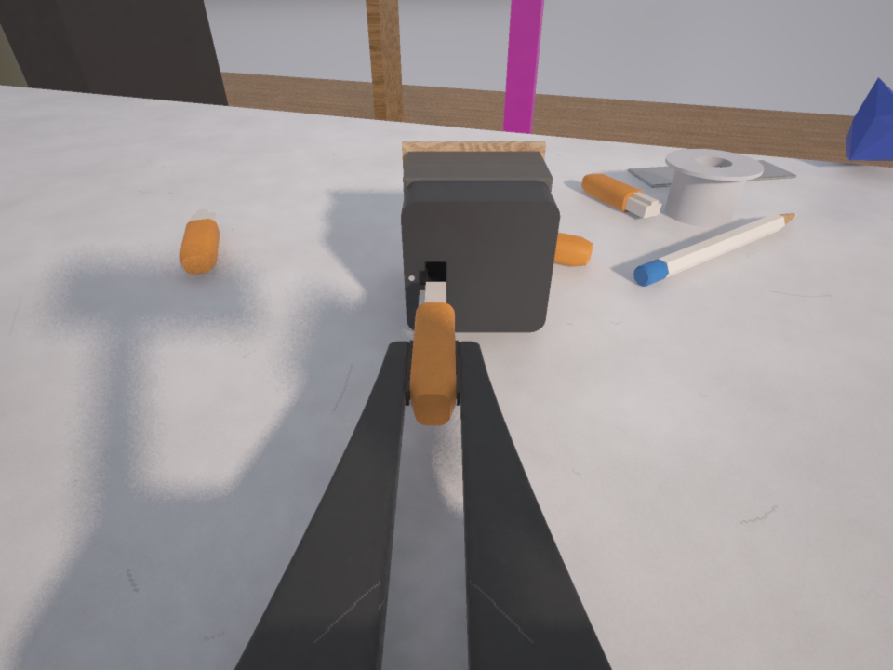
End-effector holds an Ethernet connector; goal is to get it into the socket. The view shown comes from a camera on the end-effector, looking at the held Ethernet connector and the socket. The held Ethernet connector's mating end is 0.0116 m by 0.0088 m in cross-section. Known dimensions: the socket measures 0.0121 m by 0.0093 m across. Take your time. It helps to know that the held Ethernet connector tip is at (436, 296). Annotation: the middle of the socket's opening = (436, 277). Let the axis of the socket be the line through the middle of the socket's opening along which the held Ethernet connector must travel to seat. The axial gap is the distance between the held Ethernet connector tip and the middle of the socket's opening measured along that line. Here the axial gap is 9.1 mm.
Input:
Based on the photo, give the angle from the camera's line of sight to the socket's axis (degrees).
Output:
30 degrees
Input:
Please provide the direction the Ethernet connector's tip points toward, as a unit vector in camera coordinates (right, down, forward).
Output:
[0.00, -0.59, 0.81]
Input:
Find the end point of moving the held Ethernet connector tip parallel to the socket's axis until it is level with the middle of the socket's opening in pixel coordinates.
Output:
(436, 282)
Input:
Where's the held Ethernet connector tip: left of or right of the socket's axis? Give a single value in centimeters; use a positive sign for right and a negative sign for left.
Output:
0.02
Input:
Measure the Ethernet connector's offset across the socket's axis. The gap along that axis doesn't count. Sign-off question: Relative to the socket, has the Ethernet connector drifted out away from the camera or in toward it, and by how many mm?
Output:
Out away from the camera, 2.0 mm
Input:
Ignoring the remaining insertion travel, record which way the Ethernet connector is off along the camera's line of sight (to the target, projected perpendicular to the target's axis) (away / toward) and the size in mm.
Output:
Away, 2.0 mm
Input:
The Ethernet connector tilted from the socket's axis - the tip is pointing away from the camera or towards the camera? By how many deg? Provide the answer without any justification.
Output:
0 degrees
